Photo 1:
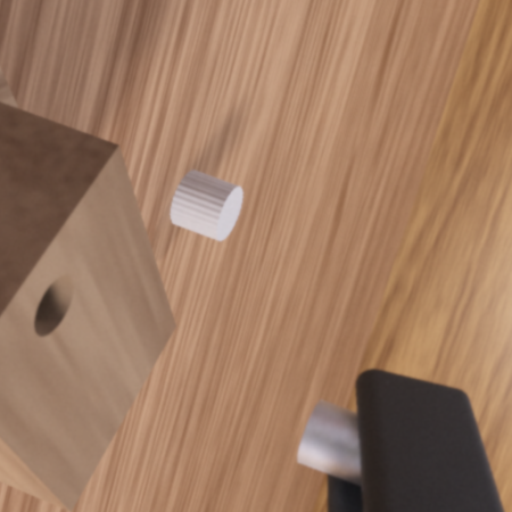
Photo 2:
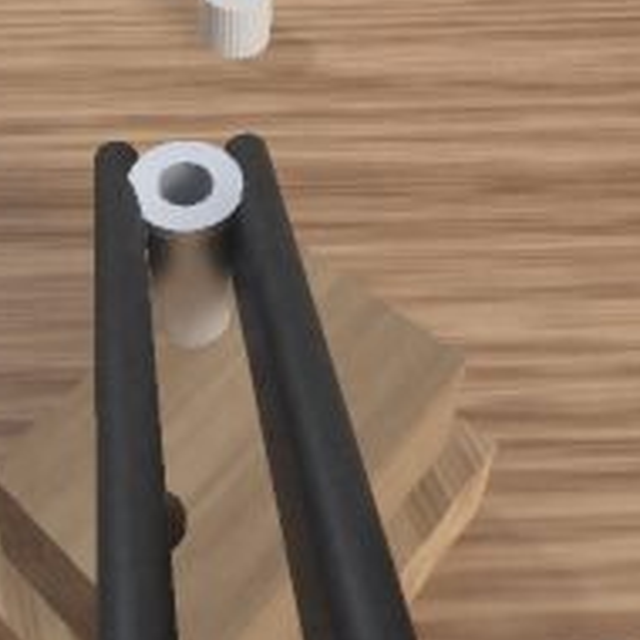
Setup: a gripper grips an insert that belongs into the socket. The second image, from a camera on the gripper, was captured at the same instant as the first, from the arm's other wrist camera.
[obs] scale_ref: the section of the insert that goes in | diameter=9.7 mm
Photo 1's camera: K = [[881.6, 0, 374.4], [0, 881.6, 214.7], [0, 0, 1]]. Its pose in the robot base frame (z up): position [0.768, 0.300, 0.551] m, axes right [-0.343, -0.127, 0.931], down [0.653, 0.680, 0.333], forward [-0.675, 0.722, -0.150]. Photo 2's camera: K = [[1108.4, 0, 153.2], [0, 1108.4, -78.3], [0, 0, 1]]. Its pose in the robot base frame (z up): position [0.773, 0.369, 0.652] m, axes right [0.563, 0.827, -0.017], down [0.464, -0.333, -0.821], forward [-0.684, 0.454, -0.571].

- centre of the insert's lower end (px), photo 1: (310, 430)
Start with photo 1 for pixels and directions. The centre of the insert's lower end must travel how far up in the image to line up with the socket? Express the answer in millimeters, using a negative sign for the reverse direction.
3
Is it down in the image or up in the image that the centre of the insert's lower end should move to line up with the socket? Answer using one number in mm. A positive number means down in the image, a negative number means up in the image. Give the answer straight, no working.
-3
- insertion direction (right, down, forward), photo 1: [-0.93, -0.33, 0.15]
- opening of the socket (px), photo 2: (152, 521)
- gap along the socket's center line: 42 mm
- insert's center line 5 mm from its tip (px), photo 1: (341, 442)
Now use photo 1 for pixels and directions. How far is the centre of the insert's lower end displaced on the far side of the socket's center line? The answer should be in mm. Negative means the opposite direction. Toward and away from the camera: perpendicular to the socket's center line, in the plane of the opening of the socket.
6
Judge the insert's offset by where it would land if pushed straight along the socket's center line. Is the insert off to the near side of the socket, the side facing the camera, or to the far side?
far
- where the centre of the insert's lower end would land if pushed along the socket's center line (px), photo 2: (191, 491)
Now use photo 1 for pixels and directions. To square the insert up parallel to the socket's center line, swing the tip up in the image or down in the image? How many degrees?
up, 2°
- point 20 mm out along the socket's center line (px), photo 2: (150, 444)
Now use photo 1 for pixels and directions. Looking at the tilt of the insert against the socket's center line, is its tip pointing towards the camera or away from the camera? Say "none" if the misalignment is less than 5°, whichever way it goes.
none
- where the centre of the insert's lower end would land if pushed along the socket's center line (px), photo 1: (62, 331)
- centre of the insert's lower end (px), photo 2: (191, 311)
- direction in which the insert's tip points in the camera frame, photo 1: [-0.94, -0.30, 0.16]
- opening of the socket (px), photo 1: (54, 305)
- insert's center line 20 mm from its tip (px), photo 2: (186, 204)
